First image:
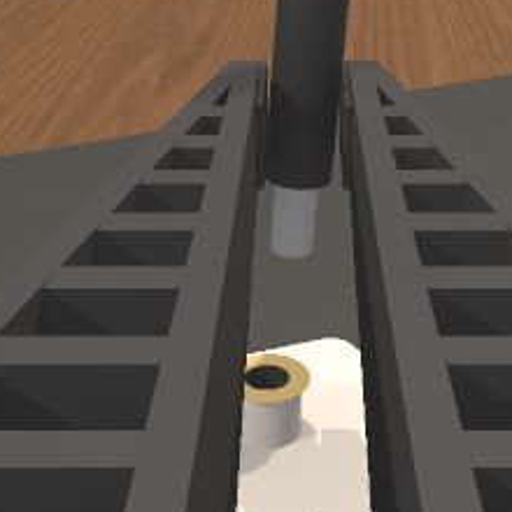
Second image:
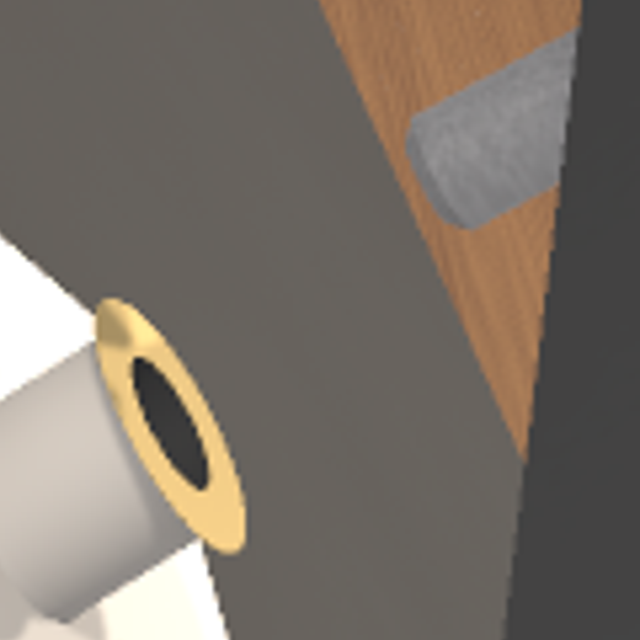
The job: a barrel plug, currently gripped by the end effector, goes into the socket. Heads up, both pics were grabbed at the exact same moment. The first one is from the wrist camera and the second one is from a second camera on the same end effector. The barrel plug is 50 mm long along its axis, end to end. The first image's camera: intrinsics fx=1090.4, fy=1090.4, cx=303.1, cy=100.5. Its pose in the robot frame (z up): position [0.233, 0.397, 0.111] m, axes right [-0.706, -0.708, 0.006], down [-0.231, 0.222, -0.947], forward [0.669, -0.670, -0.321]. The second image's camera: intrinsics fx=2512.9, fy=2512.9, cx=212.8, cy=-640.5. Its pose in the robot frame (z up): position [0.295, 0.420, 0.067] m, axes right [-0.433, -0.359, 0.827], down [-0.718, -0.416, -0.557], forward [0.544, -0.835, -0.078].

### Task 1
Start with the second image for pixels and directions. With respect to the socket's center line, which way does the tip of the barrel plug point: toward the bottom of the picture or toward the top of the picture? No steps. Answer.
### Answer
up

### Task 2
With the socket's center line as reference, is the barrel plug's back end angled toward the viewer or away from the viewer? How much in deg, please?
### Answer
away, 2°

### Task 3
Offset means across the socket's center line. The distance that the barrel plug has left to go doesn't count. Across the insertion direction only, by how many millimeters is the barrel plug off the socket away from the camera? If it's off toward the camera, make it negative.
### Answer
+10 mm
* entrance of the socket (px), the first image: (267, 377)
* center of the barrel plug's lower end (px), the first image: (290, 252)
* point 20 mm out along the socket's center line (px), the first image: (266, 234)
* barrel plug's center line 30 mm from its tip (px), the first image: (310, 34)
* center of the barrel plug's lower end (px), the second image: (425, 182)
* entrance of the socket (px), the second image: (170, 422)
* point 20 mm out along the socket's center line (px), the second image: (575, 165)
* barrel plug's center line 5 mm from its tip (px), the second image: (522, 129)
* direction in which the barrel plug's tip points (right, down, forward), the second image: [-0.87, 0.49, 0.06]
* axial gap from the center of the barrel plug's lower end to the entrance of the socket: 12 mm
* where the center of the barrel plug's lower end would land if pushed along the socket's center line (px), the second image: (197, 328)
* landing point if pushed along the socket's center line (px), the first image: (290, 335)

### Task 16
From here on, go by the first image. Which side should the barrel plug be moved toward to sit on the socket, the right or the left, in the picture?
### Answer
left
